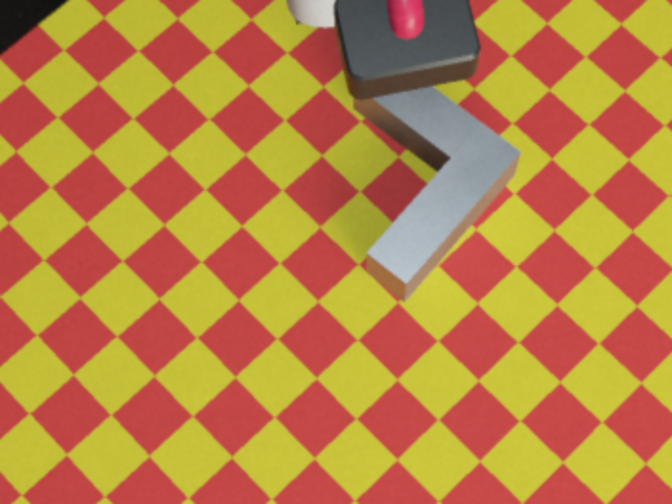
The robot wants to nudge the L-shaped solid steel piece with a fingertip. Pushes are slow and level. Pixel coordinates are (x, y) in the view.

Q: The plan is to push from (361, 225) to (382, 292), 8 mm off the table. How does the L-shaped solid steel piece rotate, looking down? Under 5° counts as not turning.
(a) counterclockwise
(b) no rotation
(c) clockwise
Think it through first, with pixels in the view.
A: In the view, it goes mostly down.
The center of mass is at (432, 172). Projected to the push's height, it's at (431, 177).
The push's line passes left of the center of mass.
Pushing down, left of the center of mass, turns it counterclockwise.
Answer: a
